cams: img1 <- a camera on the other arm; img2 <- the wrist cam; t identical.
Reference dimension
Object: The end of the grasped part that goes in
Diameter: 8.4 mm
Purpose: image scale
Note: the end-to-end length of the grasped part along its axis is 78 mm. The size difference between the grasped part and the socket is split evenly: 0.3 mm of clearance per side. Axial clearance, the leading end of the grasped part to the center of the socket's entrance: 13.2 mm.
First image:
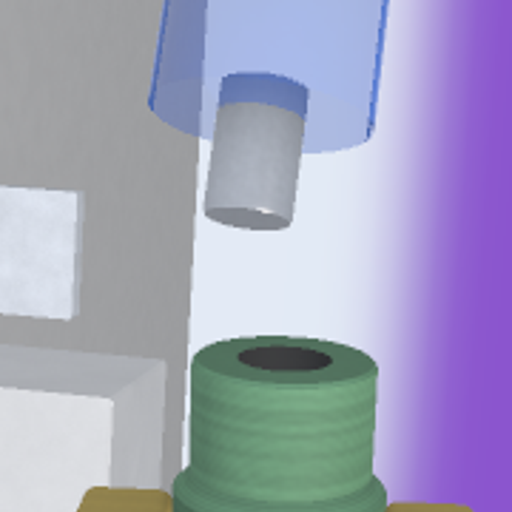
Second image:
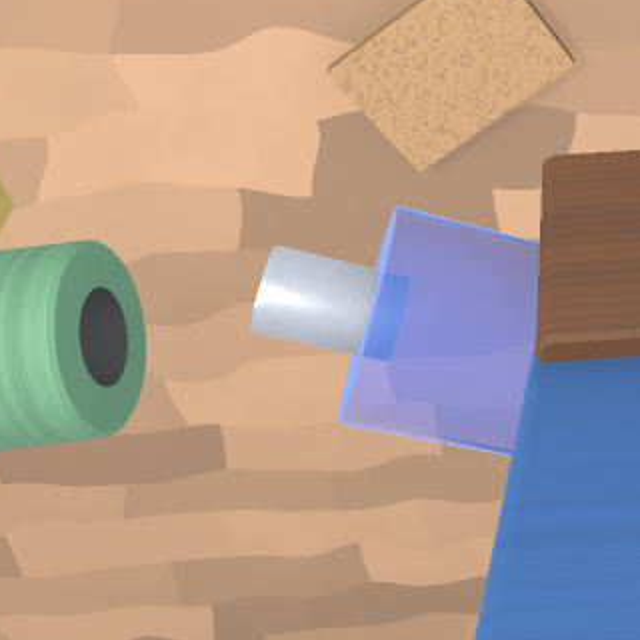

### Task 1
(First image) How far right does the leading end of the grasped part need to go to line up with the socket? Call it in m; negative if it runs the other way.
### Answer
0.004
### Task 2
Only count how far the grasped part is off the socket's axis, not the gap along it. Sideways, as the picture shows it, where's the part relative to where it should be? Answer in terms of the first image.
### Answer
Too far left
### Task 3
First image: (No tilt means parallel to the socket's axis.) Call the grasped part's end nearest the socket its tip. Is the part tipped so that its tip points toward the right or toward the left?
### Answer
Its tip points toward the left.
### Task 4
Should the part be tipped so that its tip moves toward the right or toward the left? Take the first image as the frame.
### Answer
Its tip should move toward the right.
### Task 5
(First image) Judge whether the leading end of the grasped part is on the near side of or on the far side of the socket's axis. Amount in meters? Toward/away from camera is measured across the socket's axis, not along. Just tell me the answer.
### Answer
0.000 m
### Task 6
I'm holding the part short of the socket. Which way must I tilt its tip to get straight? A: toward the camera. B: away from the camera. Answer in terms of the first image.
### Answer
B
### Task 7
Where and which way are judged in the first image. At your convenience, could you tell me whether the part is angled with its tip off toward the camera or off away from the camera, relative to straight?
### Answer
Toward
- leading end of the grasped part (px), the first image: (247, 219)
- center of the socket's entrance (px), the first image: (284, 358)
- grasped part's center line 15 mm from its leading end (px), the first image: (267, 67)
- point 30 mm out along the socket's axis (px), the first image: (297, 38)
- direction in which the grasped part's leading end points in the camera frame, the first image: [-0.13, 0.97, -0.23]
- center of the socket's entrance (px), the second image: (104, 336)
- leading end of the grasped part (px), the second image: (262, 288)
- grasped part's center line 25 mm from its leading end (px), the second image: (516, 346)
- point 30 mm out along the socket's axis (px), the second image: (441, 295)
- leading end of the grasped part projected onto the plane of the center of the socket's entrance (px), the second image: (117, 305)
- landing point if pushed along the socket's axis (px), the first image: (242, 356)
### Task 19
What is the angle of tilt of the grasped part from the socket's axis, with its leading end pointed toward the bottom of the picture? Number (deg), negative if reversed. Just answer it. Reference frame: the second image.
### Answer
-21
